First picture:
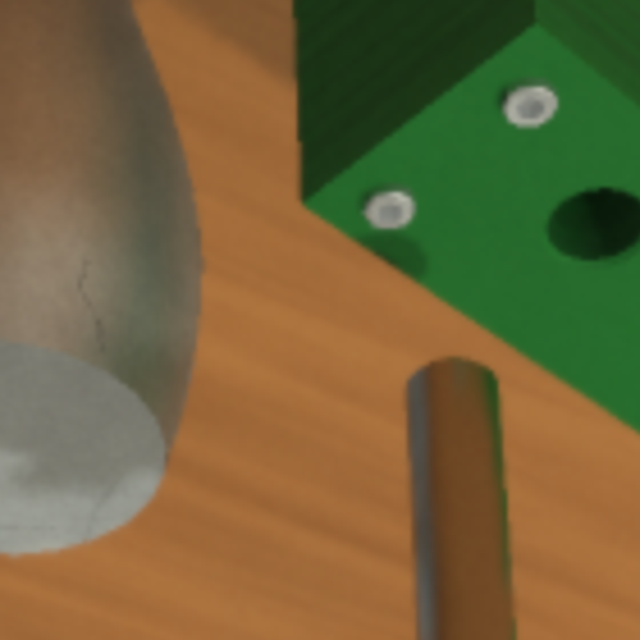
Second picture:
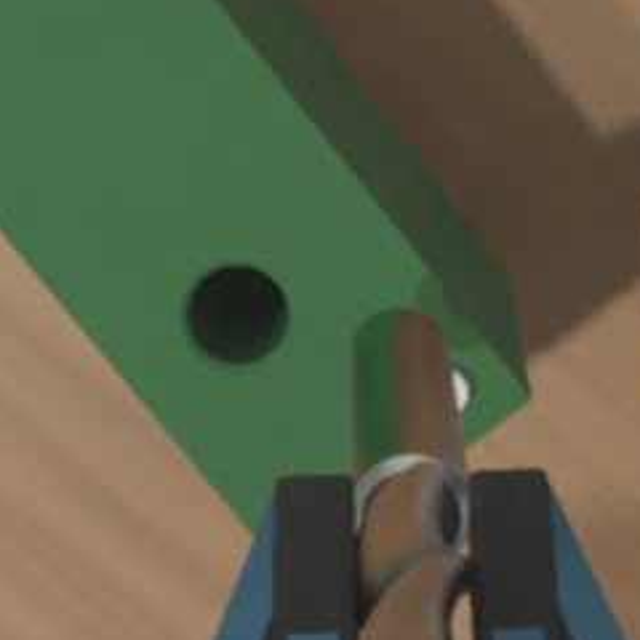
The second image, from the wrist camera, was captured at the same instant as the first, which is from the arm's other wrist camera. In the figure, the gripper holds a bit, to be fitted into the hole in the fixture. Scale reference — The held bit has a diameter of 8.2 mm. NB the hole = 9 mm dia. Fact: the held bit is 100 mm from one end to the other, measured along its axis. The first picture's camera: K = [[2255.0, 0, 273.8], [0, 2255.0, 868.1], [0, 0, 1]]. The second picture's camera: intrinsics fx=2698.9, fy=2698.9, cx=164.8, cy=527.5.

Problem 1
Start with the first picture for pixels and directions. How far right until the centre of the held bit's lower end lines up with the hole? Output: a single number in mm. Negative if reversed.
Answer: 14.0
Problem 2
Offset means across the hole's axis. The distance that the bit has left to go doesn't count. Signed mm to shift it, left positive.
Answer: -14.0 mm
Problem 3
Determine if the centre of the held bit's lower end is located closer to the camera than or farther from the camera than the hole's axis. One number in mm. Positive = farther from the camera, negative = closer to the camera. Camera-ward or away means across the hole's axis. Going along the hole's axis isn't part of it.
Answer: 0.1
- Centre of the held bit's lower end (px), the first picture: (451, 381)
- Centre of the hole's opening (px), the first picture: (597, 229)
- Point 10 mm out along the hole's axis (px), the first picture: (607, 316)
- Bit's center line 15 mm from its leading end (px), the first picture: (459, 522)
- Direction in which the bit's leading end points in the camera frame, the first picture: [-0.01, -0.89, 0.46]
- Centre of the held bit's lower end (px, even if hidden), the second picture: (399, 353)
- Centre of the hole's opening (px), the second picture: (237, 316)
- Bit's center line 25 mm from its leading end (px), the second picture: (405, 436)
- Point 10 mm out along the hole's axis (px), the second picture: (231, 343)
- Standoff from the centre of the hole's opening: 15.0 mm
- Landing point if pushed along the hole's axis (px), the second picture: (398, 312)
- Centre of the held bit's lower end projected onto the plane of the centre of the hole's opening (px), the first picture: (441, 251)
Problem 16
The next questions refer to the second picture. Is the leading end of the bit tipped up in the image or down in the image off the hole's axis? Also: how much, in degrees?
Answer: 0 deg
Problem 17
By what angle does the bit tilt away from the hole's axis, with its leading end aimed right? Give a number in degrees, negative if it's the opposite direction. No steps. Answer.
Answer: -1
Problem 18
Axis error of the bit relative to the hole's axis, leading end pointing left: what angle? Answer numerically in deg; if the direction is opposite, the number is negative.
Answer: 1
